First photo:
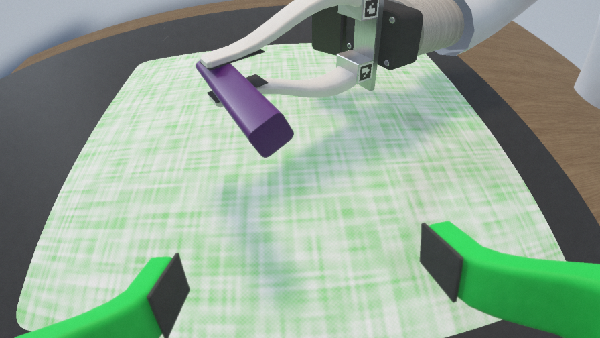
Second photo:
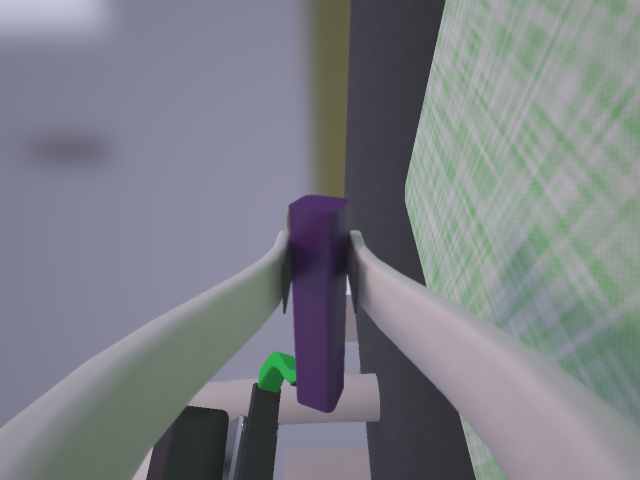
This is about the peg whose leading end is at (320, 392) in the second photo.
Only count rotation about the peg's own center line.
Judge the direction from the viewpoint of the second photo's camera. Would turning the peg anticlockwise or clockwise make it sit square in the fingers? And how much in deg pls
22° anticlockwise

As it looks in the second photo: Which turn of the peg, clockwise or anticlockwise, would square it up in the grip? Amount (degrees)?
22° anticlockwise

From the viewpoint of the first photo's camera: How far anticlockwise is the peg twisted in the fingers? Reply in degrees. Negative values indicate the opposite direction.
22

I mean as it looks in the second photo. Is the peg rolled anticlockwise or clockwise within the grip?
Clockwise
